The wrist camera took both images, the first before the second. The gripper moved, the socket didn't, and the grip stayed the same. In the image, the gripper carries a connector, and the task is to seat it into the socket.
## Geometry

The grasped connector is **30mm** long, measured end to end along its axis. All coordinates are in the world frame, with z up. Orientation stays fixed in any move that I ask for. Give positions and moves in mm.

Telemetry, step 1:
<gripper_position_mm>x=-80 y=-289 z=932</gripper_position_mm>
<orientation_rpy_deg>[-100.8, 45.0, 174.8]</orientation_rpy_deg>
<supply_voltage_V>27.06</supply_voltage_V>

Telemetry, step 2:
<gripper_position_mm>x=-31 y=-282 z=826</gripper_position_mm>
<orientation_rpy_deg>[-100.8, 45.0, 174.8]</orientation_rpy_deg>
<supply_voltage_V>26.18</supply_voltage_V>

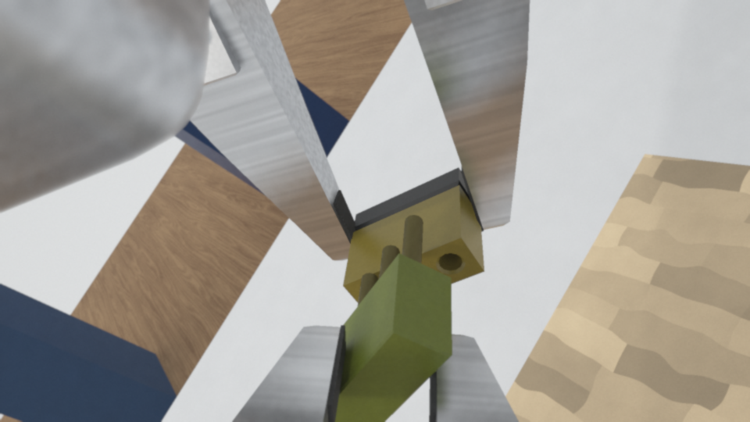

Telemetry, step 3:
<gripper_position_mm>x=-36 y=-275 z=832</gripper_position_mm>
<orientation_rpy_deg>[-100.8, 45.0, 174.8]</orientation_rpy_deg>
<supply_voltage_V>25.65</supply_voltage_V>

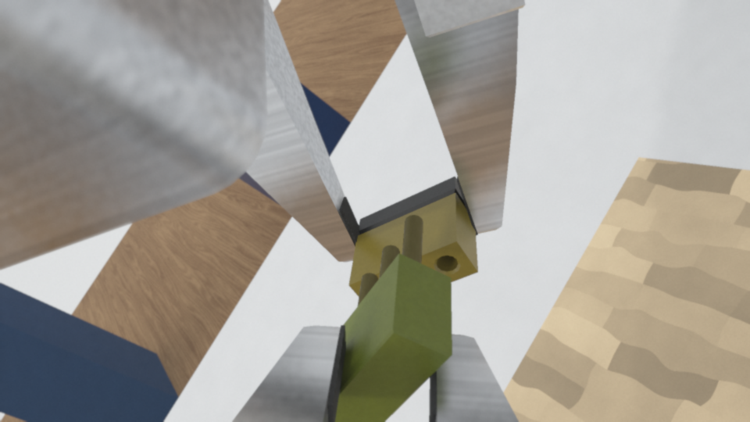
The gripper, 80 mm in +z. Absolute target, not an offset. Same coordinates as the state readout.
x=-36 y=-275 z=912
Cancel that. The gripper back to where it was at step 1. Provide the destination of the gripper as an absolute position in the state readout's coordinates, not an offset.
x=-80 y=-289 z=932
